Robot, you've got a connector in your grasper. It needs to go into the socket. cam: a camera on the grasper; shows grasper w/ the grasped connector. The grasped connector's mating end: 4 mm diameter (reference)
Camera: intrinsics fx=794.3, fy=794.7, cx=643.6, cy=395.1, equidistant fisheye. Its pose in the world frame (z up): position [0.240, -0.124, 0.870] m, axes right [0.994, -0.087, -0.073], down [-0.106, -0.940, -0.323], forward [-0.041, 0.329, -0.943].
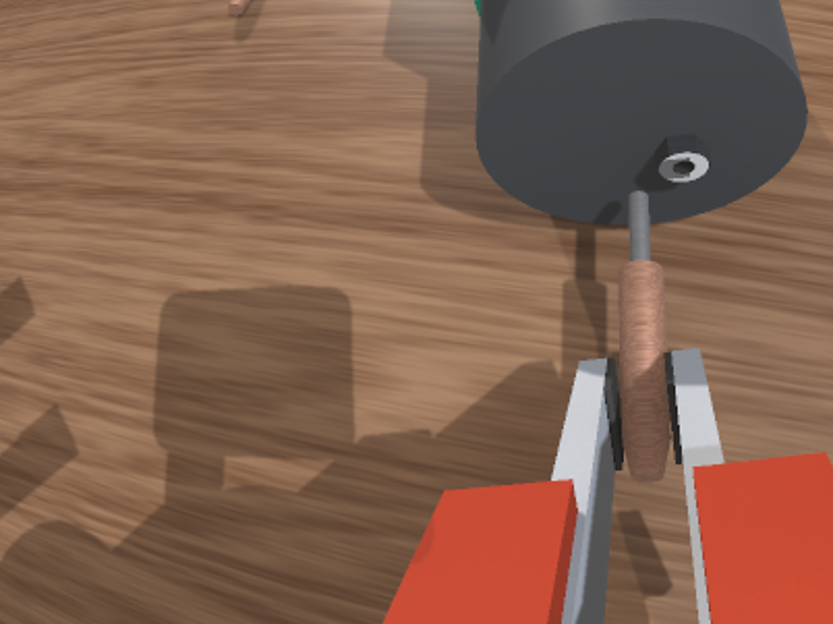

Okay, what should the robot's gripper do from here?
Tilt the connector's tail end 3° right, pivoting on its leading end. Move the connector 10 mm right and 7 mm toward the camera. Then push it straight in.
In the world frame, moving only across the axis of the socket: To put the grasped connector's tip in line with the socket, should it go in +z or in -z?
+z
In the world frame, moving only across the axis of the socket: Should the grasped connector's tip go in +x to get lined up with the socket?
Yes
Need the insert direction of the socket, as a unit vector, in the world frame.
[0.00, 1.00, 0.00]
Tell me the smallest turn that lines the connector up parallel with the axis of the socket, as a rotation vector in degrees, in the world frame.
[1, 0, 3]
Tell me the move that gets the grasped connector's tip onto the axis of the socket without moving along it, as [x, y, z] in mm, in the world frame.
[9.5, 0.0, 7.4]
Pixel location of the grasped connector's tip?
(638, 194)
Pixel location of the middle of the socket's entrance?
(683, 167)
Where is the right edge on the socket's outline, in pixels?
(695, 166)
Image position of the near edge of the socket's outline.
(683, 160)
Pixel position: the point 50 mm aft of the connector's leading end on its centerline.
(646, 430)
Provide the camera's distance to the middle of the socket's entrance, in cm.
15.6 cm
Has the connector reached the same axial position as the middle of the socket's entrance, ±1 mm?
Yes
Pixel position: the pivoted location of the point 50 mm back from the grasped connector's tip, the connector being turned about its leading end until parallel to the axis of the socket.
(662, 431)
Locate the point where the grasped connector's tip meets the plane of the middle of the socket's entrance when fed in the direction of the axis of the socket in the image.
(638, 193)
